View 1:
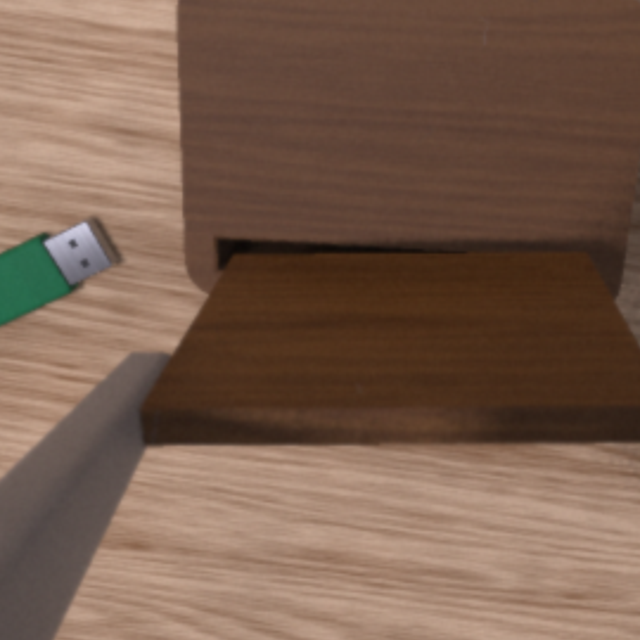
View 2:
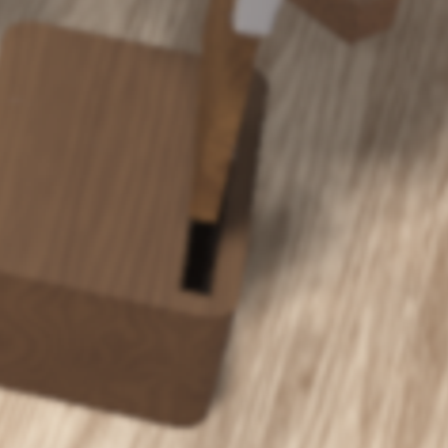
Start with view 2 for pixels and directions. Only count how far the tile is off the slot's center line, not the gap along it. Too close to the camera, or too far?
Too far.
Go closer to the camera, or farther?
Closer.
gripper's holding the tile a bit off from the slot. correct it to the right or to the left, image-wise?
to the right
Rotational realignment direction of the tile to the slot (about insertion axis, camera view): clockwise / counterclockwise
clockwise
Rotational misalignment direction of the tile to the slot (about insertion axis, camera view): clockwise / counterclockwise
counterclockwise
